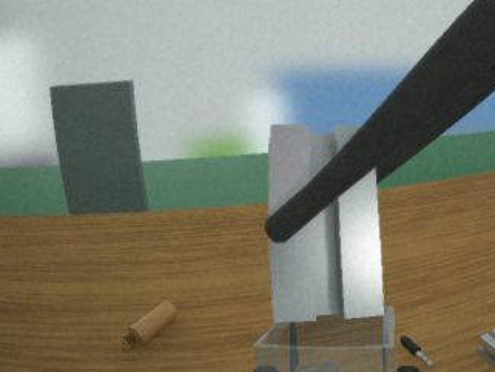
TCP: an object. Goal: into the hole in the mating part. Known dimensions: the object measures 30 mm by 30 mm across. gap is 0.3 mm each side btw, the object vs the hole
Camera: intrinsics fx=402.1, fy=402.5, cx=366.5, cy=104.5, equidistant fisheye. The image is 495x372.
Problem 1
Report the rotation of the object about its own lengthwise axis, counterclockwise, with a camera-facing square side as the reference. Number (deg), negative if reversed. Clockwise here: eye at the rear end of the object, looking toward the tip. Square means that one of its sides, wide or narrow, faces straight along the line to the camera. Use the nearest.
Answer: 8
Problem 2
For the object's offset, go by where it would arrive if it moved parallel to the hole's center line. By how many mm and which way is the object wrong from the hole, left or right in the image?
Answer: 2.6 mm left
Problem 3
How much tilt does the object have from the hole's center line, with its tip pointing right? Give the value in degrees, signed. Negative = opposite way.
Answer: -1
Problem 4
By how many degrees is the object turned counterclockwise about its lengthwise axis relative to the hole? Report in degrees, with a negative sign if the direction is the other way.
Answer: 18
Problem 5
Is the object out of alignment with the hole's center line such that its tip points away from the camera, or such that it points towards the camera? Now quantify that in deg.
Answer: 7° towards
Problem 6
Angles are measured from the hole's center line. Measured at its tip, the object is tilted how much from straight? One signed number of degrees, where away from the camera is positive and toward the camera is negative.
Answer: -7°
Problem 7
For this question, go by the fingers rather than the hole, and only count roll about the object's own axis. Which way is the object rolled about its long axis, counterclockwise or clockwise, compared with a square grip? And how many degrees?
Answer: 23° counterclockwise
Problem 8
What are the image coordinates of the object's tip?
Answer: (322, 311)
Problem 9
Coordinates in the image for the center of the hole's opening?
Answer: (331, 325)
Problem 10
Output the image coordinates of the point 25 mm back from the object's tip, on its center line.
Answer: (318, 231)
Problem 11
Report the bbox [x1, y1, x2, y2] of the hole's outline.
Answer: [269, 309, 383, 342]
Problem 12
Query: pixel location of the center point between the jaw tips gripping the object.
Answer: (297, 227)
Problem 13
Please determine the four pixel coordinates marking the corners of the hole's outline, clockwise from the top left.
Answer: (294, 311), (383, 309), (381, 342), (269, 341)
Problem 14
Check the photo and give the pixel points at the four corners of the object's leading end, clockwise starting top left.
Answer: (271, 305), (358, 301), (384, 315), (274, 322)
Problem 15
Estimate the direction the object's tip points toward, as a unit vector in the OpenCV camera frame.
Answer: [0.05, 0.94, -0.33]
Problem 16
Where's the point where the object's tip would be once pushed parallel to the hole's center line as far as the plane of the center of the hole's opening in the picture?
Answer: (323, 324)
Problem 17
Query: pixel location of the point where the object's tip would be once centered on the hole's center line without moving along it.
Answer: (330, 312)
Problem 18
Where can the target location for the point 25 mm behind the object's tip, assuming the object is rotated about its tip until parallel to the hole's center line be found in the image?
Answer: (316, 232)
